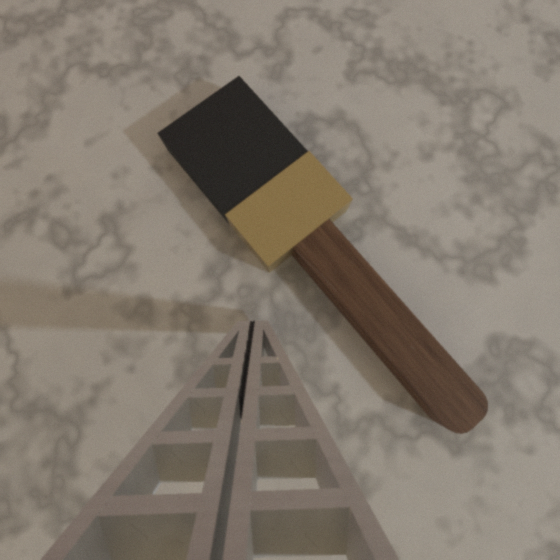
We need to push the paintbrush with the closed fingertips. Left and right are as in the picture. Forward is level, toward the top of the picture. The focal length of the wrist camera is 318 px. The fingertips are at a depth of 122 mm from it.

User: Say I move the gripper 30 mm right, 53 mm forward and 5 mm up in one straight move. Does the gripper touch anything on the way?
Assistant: Yes

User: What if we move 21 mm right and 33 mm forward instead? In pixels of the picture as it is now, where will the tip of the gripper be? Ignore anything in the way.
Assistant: [306, 246]

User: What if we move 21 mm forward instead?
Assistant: [253, 275]

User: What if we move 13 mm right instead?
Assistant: [286, 329]

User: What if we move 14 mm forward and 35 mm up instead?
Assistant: [243, 276]

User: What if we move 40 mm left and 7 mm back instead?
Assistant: [148, 347]
